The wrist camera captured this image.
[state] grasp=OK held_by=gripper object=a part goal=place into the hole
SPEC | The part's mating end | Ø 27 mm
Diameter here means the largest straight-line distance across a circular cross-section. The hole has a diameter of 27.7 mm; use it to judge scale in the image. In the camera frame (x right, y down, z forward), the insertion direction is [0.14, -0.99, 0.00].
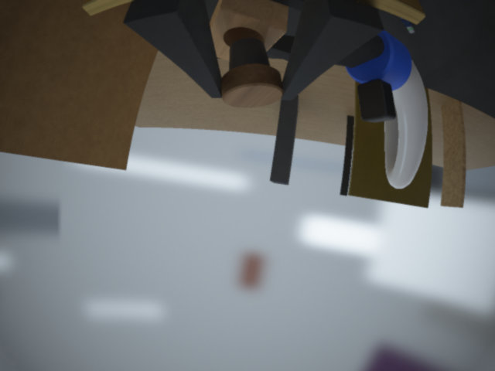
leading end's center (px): [247, 48]
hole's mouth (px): [243, 40]
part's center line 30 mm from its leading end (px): [251, 85]
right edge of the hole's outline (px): [263, 43]
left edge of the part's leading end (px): [229, 48]
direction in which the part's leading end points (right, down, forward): [-0.10, -1.00, -0.02]
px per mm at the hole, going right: 1.5
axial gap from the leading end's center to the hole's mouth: 4 mm
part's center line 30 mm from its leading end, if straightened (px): [240, 85]
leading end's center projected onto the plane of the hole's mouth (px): [248, 43]
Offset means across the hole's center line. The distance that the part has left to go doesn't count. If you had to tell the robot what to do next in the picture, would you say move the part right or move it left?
I'd say move it left.
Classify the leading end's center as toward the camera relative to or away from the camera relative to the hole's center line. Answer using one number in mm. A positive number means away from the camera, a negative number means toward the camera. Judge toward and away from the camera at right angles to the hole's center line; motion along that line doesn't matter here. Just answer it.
3
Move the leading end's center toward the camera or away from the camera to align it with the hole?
toward
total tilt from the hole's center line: 13.6 degrees
